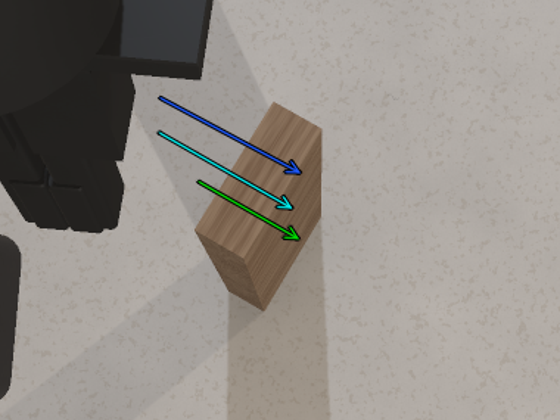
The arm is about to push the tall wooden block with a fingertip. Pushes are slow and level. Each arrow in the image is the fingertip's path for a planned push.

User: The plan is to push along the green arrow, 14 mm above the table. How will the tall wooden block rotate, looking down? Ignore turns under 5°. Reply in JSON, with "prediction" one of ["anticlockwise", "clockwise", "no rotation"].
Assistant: {"prediction": "clockwise"}
